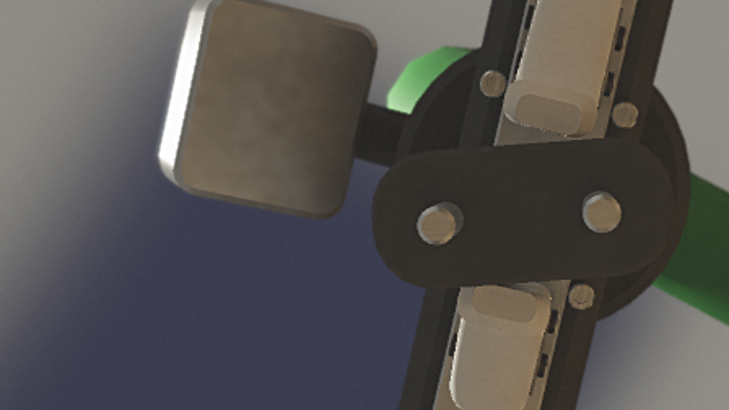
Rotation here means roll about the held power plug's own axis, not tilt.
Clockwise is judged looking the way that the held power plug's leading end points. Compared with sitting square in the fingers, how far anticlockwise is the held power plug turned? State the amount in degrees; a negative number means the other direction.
-17
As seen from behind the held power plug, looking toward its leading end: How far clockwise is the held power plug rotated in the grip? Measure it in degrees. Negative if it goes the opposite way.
17
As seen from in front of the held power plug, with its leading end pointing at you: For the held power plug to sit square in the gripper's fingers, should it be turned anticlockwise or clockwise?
clockwise
